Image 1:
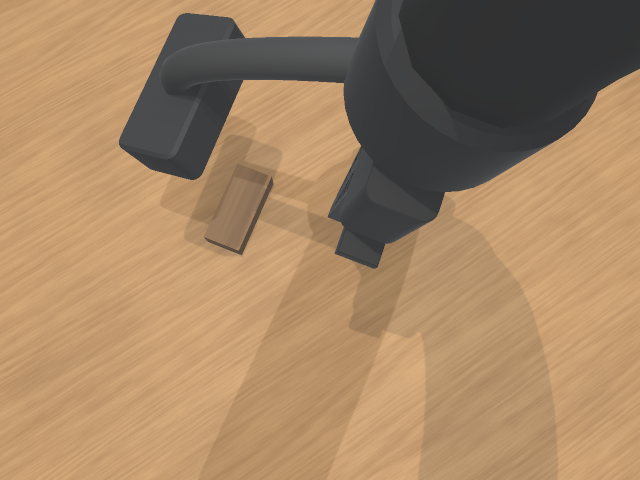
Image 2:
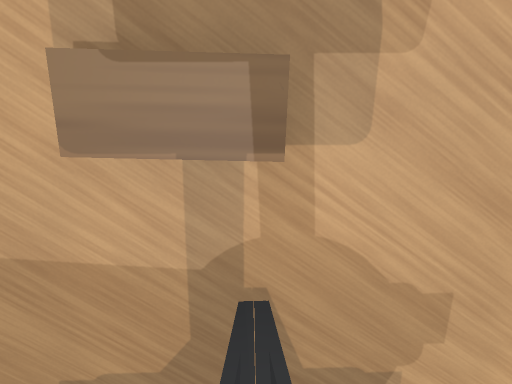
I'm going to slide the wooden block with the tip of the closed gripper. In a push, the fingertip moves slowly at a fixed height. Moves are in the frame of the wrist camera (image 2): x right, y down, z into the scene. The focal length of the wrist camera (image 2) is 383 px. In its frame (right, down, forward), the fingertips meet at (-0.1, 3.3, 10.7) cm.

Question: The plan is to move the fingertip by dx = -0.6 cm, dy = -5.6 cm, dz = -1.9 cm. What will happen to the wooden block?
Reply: It slides, and turns counterclockwise by about 30° (seen from above).

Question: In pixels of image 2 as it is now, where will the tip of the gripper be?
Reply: (227, 93)

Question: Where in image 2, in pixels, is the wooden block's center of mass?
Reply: (176, 104)

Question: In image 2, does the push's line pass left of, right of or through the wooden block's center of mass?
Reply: Right of it
